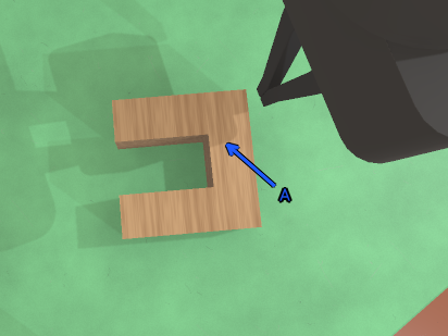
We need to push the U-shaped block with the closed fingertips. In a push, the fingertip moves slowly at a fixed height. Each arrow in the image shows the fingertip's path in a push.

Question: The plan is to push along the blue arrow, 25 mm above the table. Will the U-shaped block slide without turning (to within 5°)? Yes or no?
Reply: No
